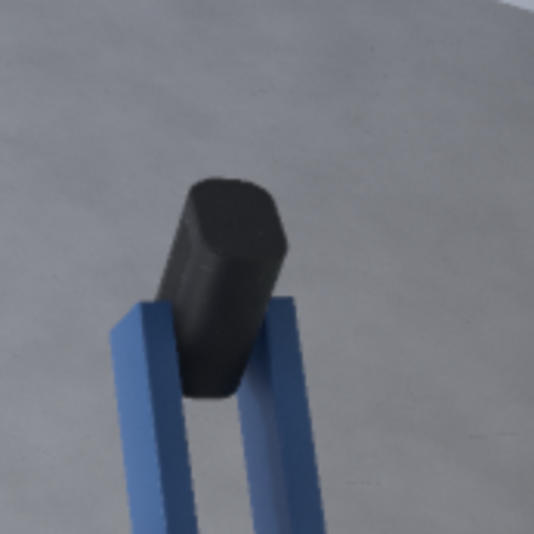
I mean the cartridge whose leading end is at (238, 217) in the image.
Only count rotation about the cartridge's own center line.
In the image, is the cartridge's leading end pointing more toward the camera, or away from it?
toward
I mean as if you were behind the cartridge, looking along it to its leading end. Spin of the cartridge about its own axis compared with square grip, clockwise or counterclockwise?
counterclockwise
